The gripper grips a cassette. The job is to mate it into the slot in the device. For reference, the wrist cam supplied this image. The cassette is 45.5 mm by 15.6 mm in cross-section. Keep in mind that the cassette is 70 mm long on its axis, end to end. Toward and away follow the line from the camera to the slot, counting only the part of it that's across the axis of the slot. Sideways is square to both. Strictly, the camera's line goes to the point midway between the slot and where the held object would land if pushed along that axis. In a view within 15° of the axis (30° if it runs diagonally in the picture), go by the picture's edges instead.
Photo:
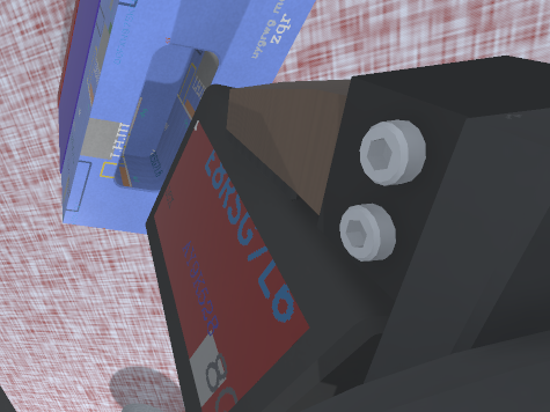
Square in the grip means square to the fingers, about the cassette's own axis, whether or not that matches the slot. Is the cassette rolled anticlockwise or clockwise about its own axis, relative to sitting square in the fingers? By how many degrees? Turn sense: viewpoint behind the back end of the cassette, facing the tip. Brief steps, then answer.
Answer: Across its tip, its midline runs from (175, 163) to (221, 172)
Square in the fingers, that would run from (173, 169) to (223, 165)
So it's rolled about 19° clockwise
=> clockwise, 19°
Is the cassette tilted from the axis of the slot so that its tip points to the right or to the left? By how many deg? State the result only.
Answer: right, 1°
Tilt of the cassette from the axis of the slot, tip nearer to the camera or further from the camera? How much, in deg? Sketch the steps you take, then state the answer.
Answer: If it were straight, the cassette would be seen about 37° from end-on
It's seen about 35° from end-on
Its back end leans 37 - 35 = 2° nearer to the camera, so its tip points further from the camera
=> further, 2°
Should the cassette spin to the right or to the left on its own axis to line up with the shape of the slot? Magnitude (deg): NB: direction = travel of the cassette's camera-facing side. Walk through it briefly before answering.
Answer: Across its tip, its midline runs from (175, 163) to (221, 172)
Matched to the slot, that would run from (175, 163) to (221, 171)
So it's rolled about 1° to the right
=> left, 1°
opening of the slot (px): (161, 127)
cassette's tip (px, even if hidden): (198, 167)
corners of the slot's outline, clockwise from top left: (158, 42), (224, 54), (164, 193), (111, 185)
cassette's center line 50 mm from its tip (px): (265, 317)
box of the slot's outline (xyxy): [111, 42, 224, 193]
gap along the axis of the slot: 26.5 mm
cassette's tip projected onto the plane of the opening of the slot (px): (176, 122)
